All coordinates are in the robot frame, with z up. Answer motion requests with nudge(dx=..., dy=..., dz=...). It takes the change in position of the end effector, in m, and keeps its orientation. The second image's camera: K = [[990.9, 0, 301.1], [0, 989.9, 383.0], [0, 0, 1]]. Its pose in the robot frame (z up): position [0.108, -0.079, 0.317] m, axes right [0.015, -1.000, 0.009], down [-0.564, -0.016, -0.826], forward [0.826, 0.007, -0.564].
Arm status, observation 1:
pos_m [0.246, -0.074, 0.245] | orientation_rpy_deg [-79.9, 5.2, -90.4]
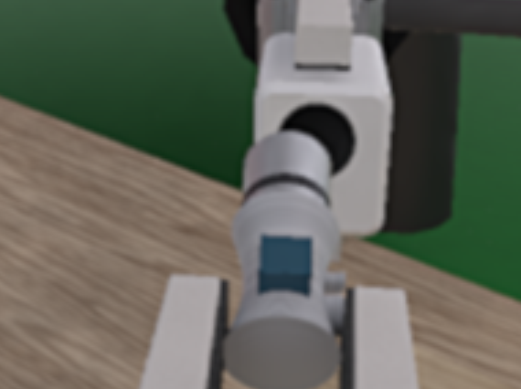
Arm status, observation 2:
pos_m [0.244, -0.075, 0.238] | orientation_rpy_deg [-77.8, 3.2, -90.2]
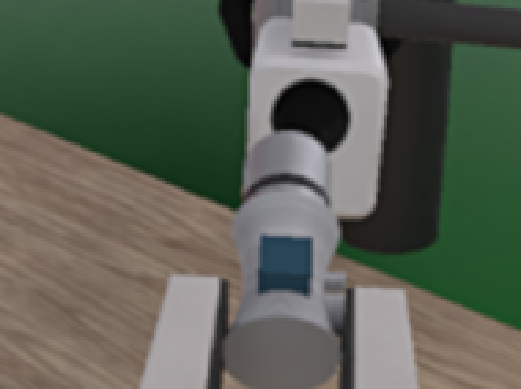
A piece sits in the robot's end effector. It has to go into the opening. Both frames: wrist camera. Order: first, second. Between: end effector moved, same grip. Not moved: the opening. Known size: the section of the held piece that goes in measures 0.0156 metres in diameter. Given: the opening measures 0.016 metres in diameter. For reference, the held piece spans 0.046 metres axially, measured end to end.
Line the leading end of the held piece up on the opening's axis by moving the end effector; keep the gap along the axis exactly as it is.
nudge(dx=0.000, dy=-0.004, dz=0.000)

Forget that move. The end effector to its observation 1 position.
nudge(dx=0.002, dy=0.001, dz=0.007)

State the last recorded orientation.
[-77.8, 3.2, -90.2]
